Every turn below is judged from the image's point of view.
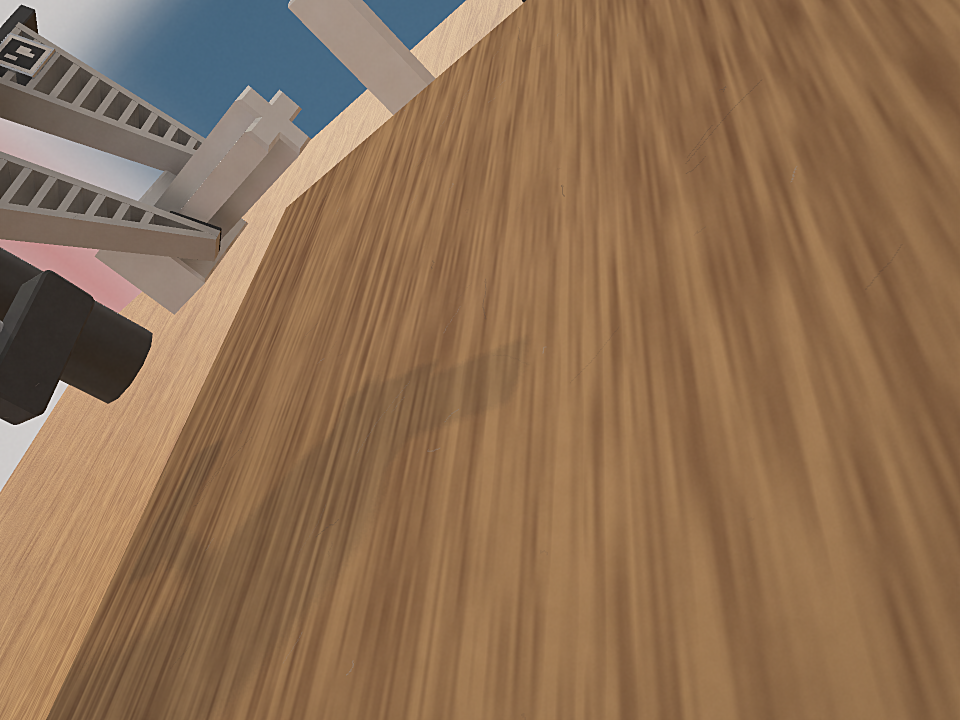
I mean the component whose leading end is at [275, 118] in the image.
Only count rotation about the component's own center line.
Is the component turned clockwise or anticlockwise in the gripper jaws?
Clockwise
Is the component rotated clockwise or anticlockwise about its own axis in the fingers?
Clockwise
